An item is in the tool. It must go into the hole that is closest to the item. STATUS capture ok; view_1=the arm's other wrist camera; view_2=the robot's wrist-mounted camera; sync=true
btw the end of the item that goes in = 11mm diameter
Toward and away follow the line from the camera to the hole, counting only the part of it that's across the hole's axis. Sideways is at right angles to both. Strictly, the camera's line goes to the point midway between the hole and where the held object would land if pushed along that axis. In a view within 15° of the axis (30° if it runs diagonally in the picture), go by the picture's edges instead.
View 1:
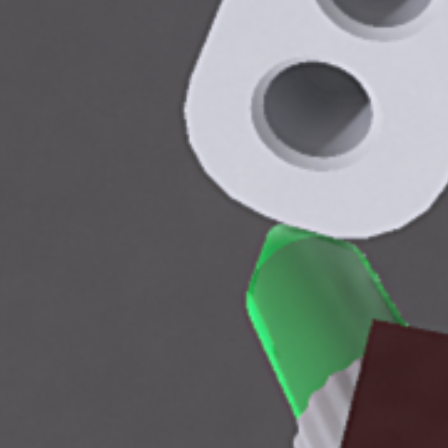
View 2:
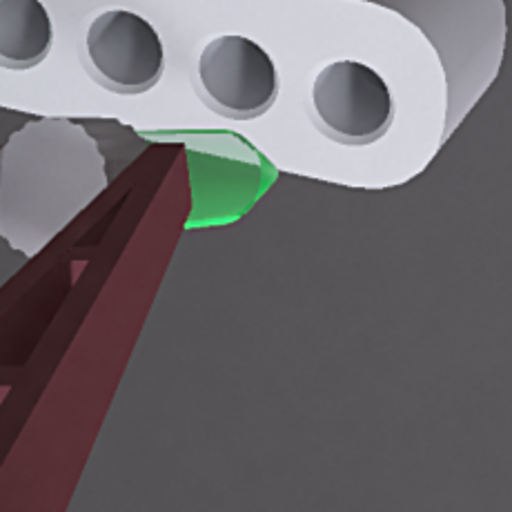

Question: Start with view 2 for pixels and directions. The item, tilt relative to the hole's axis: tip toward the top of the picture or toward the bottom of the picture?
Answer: Down
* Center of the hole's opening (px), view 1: [316, 115]
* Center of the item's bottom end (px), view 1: [282, 236]
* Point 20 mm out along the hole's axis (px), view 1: [280, 213]
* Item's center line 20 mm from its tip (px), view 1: [344, 353]
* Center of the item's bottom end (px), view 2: [268, 173]
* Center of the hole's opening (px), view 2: [348, 101]
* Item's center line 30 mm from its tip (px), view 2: [101, 183]
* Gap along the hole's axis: 24 mm
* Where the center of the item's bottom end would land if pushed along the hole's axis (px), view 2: [346, 95]
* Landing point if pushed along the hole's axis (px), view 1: [324, 116]
